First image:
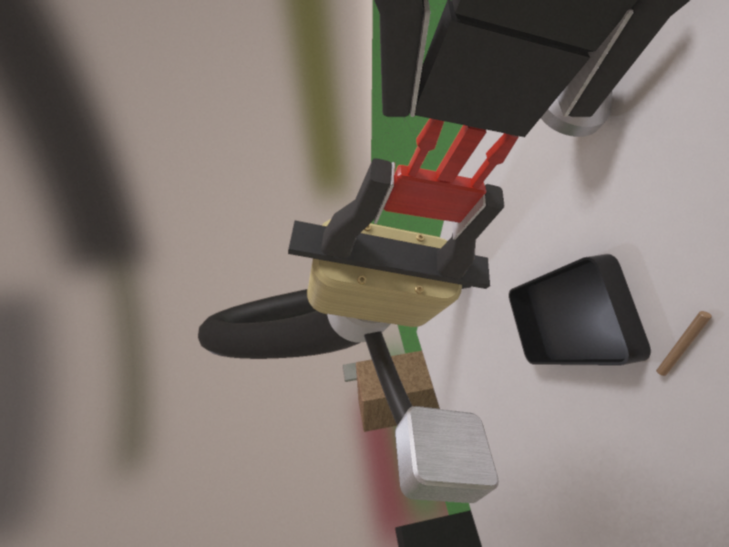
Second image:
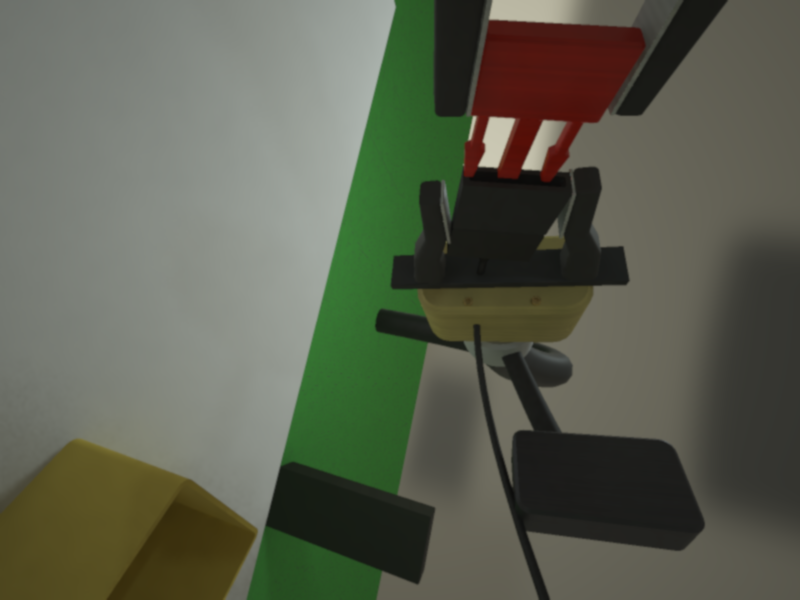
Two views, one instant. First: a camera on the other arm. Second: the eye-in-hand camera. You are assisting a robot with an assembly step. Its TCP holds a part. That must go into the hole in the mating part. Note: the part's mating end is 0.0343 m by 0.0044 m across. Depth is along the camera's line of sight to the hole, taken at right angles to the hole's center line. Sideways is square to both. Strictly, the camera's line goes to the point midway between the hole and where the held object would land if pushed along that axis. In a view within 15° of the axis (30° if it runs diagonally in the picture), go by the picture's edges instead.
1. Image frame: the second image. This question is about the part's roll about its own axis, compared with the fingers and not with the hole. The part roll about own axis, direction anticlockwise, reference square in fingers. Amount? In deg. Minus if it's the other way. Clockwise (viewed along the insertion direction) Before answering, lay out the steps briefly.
Across its leading end, its midline runs from (463, 171) to (550, 176)
Square in the fingers, that would run from (463, 173) to (549, 174)
So it's rolled about 4° clockwise
Answer: -4
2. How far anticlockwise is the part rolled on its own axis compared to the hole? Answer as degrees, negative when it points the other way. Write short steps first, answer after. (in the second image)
Across its leading end, its midline runs from (463, 171) to (550, 176)
Matched to the hole, that would run from (463, 170) to (550, 177)
So it's rolled about 1° anticlockwise
Answer: 1
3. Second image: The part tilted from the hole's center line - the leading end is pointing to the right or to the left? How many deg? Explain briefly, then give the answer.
Leading end at (507, 174)
30 mm back along its center line: (536, 100)
If it were straight, that would be at (535, 98)
The difference has a component of 1.8 px to the right
At about 3.59 px/mm, that's 1.8 / 3.59 = 0.5 mm
Its back end leans asin(0.5 / 30) = 1° that way, so its leading end points to the left
Answer: Left, 1°
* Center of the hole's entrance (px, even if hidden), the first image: (468, 116)
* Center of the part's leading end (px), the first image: (477, 124)
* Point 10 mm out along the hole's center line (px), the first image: (454, 140)
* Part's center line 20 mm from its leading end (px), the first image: (450, 167)
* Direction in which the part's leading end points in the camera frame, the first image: [0.23, -0.44, -0.87]
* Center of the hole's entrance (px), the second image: (517, 178)
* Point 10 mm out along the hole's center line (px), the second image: (526, 158)
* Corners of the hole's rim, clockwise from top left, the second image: (469, 170), (565, 176), (566, 187), (469, 180)
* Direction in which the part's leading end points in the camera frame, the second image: [-0.01, 0.38, 0.93]
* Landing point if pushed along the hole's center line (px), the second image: (505, 178)
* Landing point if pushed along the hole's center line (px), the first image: (480, 119)
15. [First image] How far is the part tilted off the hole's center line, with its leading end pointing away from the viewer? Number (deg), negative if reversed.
1
